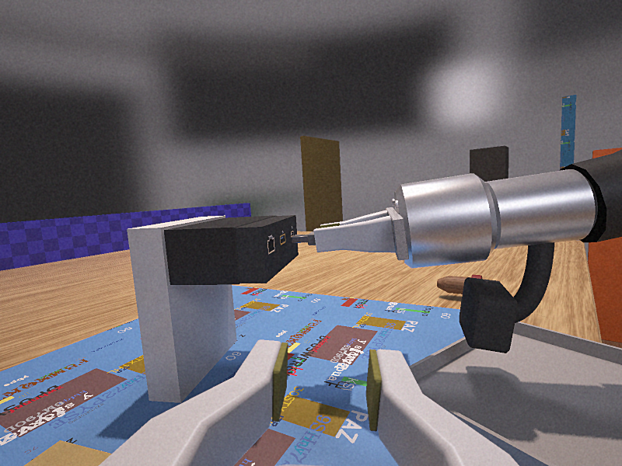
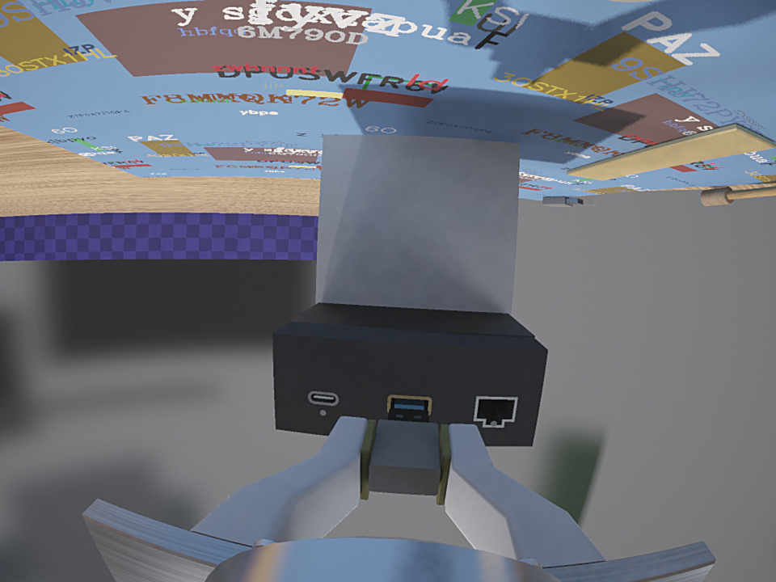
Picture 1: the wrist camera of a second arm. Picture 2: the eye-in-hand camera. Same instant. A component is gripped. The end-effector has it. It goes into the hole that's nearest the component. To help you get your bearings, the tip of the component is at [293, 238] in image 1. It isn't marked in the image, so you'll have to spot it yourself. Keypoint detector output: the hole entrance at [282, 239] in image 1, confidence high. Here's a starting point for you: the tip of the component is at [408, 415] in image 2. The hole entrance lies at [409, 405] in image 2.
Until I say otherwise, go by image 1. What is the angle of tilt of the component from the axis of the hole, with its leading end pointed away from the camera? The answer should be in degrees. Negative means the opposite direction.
0
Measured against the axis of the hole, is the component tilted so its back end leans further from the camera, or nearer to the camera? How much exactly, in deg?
0°
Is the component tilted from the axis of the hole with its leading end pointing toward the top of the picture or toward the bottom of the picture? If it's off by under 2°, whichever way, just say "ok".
ok
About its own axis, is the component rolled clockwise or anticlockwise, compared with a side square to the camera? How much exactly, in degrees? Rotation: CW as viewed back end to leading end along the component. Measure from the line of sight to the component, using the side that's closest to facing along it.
Unclear from this view: somewhere between 3° clockwise and 25° anticlockwise. A closer look or another angle would help.
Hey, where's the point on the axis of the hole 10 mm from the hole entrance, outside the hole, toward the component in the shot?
[296, 238]
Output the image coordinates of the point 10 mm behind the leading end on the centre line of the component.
[307, 238]
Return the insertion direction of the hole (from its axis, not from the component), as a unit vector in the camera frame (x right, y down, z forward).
[-0.98, 0.03, 0.19]
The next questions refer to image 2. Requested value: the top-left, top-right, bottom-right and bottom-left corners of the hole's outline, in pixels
[390, 397], [428, 399], [427, 413], [390, 410]
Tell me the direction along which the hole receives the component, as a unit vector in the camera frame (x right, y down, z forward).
[0.08, -0.12, 0.99]
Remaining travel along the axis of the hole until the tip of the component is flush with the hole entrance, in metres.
0.0081 m
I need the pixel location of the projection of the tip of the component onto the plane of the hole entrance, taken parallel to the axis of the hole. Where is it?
[409, 405]
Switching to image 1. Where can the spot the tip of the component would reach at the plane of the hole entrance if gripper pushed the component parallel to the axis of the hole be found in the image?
[282, 239]
